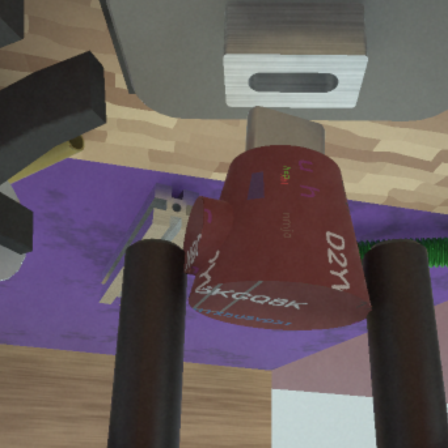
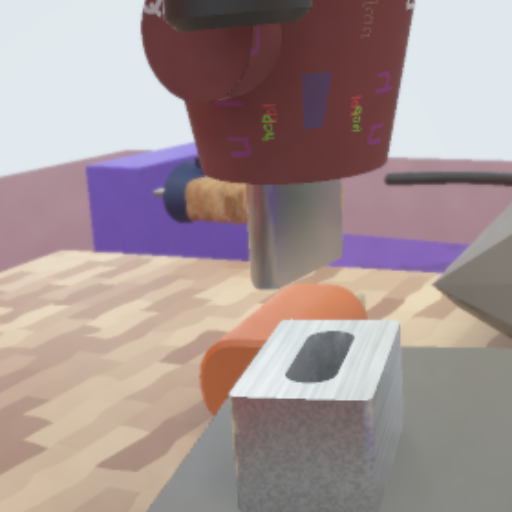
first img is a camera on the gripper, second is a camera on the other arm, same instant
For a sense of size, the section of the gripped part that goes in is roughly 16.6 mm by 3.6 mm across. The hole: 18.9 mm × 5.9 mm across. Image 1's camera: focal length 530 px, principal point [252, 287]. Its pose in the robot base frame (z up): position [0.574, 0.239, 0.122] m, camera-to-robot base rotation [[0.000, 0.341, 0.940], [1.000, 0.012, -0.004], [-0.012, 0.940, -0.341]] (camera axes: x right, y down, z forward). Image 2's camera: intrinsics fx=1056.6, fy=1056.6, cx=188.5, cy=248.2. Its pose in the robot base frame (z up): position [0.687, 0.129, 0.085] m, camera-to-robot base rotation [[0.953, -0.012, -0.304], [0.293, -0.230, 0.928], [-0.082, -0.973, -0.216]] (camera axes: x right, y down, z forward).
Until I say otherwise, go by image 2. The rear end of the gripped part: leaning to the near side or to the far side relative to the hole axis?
near side
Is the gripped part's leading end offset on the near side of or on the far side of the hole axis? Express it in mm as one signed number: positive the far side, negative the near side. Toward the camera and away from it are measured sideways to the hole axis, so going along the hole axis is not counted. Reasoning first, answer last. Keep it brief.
Image 2: tip at [298, 270], hole at [321, 355]
Image 1: tip at [287, 119], hole at [293, 82]
Let g be the gap along the axis, d the offset away from image 2's camera, and s the offset to the right in image 2
s ≈ -2.0 mm
In image 2 it looks 9.8 mm out along the axis: 0.95 g + 0.32 d = 9.8
In image 1 it looks -1.3 mm across the axis (right is positive): 0.99 d + 0.12 s = -1.3
Solving: g = 10.7 mm, d = -1.1 mm
Answer: -1.1
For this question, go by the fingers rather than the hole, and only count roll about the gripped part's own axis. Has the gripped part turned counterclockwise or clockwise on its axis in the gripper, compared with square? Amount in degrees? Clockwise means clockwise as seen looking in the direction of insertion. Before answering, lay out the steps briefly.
Across its tip, its midline runs from [286, 269] to [311, 272]
Square in the fingers, that would run from [284, 270] to [313, 271]
So it's rolled about 21° clockwise
Answer: 21° clockwise
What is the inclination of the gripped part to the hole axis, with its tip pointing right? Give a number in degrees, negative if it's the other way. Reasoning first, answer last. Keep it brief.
Tip at [298, 270]
20 mm back along its center line: [291, 97]
If it were straight, that would be at [288, 97]
The difference has a component of 3.6 px right
At about 9.05 px/mm, that's 3.6 / 9.05 = 0.4 mm
Its rear end leans asin(0.4 / 20) = 1° that way, so its tip points left
Answer: -1
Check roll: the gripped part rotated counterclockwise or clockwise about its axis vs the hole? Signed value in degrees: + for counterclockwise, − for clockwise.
-21
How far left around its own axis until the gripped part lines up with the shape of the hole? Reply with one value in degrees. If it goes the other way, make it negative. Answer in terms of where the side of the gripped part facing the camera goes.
-21
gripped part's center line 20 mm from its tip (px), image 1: [283, 210]
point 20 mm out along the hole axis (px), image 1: [294, 165]
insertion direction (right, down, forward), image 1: [0.01, -0.94, 0.34]
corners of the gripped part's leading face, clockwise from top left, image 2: [248, 287], [320, 252], [345, 255], [274, 291]
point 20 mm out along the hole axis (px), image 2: [311, 189]
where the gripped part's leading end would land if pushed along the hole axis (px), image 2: [304, 358]
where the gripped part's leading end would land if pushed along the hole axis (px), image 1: [286, 76]
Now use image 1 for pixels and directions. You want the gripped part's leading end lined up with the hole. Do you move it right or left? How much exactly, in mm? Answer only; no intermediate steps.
1.3 mm right
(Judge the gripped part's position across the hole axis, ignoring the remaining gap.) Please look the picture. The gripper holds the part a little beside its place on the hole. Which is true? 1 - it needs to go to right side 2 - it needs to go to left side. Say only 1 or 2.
1
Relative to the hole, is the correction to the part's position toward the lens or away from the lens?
Away from the lens
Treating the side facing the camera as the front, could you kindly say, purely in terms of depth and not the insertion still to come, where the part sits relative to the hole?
In front of it
